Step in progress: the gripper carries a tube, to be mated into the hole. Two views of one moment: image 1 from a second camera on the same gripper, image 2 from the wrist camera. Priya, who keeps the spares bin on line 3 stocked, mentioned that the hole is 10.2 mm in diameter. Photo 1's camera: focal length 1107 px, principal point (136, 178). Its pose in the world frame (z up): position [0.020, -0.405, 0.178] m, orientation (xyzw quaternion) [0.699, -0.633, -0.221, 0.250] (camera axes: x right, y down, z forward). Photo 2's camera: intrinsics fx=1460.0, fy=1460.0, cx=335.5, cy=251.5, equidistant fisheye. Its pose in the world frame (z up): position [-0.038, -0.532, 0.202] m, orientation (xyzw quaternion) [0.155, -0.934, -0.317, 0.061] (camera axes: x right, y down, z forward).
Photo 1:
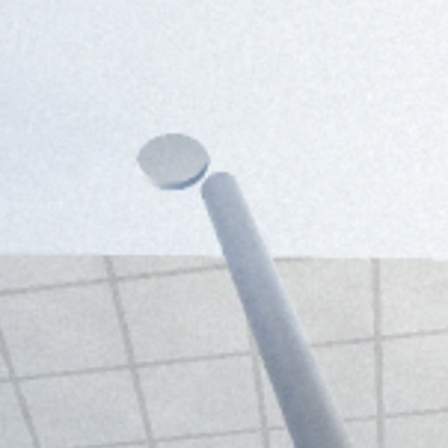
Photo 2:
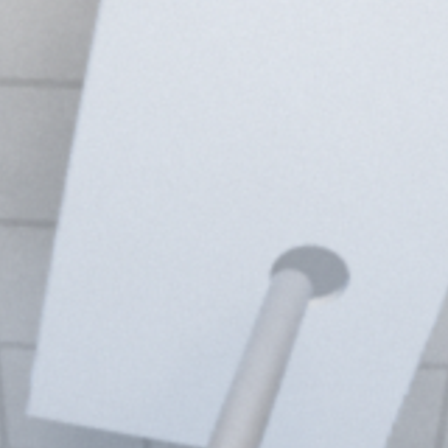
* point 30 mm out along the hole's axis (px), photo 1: (181, 317)
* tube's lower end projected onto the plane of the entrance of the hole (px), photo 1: (215, 141)
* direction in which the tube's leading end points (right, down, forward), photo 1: [-0.12, -0.46, 0.88]
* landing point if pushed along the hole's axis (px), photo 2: (291, 236)
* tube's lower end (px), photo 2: (290, 288)
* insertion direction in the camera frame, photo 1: [-0.01, -0.63, 0.78]
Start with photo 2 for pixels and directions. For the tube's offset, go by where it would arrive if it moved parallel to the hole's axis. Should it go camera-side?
No.
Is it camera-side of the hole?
Yes.
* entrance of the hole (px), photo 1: (172, 162)
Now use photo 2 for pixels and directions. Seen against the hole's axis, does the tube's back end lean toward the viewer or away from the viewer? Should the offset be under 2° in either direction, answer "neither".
toward
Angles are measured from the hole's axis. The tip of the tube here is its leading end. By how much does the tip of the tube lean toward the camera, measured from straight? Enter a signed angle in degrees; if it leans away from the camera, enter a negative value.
-9.0°
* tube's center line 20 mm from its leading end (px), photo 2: (257, 379)
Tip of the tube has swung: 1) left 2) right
2
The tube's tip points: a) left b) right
b
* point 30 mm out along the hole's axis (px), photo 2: (310, 443)
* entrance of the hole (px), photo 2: (309, 276)
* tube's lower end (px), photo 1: (220, 189)
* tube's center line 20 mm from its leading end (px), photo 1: (252, 269)
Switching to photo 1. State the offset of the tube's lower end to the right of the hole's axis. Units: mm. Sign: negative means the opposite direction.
6.1
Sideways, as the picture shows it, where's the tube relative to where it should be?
Too far right
